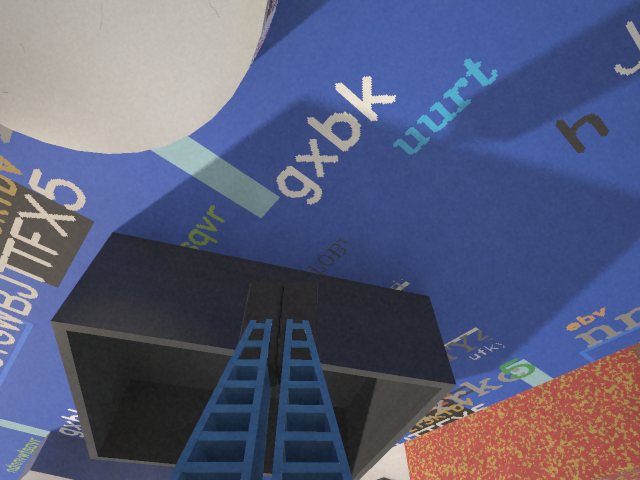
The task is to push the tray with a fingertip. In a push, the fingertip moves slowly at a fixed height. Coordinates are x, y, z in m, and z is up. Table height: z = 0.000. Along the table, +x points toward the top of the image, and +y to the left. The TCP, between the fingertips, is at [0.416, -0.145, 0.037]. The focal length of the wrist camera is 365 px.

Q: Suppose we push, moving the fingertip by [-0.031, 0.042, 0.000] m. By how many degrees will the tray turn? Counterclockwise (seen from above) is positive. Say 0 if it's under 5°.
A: 17

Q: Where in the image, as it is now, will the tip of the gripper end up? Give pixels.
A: [181, 348]

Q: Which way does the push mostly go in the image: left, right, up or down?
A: left

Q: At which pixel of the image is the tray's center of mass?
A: [256, 367]

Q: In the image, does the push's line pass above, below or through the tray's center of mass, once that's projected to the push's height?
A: Above it

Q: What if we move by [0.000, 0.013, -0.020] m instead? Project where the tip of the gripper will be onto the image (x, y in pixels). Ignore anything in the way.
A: [254, 253]

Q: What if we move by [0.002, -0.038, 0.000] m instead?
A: [399, 289]

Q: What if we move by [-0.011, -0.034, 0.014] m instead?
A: [386, 349]

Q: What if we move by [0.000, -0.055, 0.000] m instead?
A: [449, 294]
